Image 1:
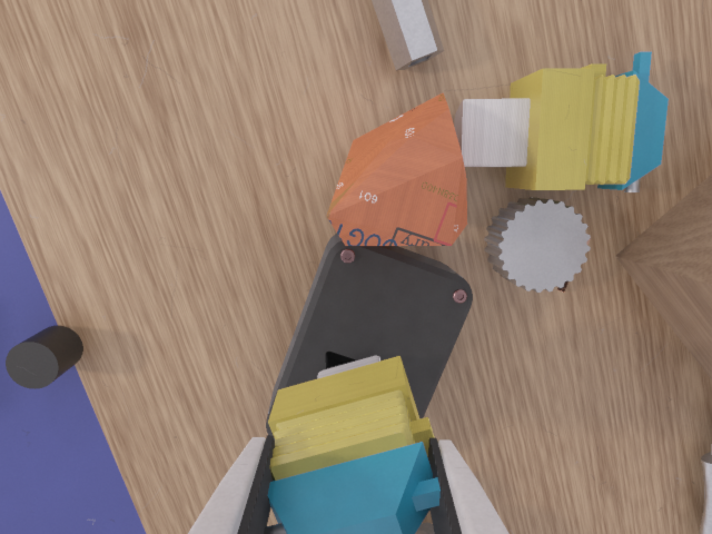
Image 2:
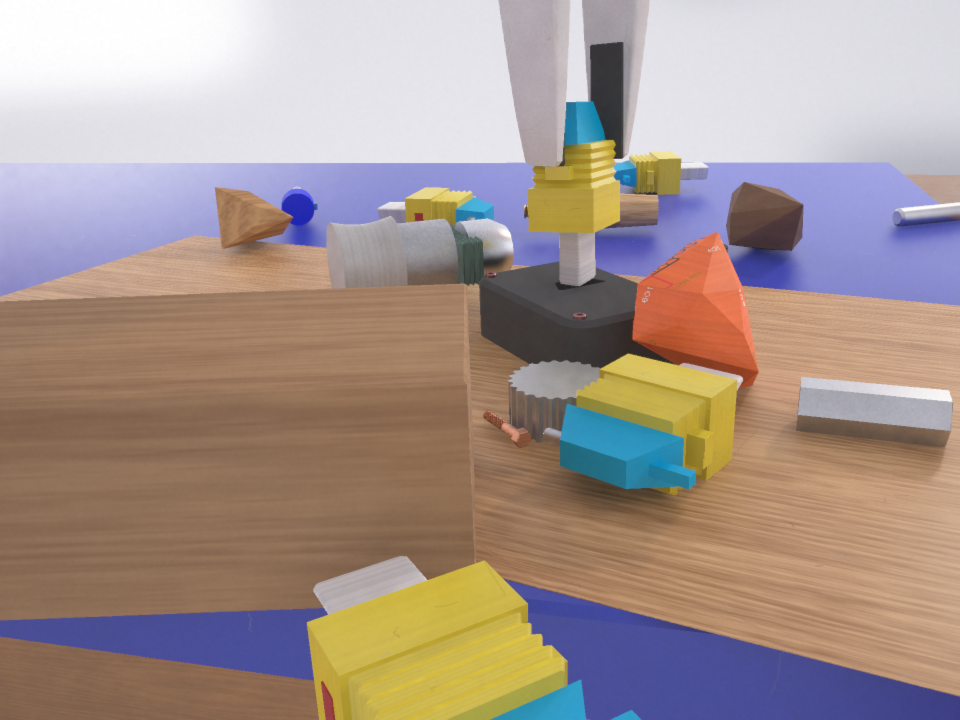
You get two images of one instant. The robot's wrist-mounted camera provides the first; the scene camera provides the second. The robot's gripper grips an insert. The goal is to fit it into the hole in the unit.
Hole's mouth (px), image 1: [352, 374]
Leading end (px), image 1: [352, 375]
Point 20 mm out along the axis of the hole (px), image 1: [356, 405]
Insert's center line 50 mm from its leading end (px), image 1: [350, 494]
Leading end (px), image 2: [576, 280]
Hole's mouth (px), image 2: [576, 282]
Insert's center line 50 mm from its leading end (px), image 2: [574, 138]
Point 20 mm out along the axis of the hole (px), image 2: [576, 228]
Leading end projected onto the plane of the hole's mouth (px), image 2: [576, 282]
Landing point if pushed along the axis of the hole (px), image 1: [352, 374]

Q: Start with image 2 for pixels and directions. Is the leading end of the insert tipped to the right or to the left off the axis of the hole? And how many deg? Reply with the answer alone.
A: Right, 1°

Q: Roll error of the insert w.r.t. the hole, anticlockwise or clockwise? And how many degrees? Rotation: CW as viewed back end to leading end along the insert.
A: Anticlockwise, 38°

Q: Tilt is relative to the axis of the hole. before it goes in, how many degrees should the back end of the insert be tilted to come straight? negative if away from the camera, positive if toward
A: +5°

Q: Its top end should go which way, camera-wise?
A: Toward the camera.
